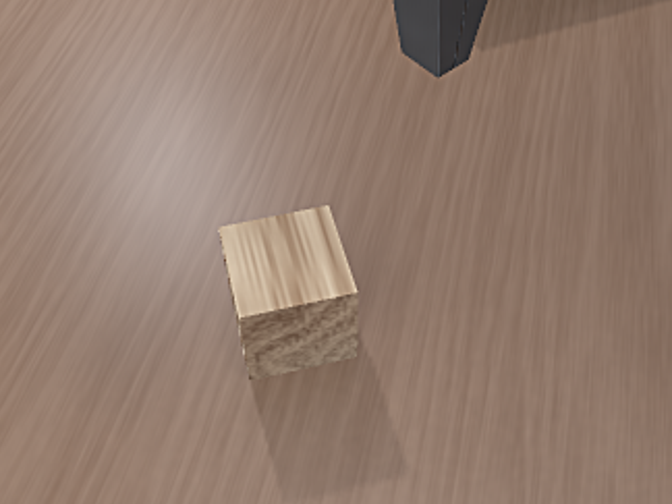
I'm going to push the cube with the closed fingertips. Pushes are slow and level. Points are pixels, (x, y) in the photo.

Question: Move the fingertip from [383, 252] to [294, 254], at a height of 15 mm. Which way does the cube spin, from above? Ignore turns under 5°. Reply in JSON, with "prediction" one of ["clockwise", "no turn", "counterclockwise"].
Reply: {"prediction": "counterclockwise"}
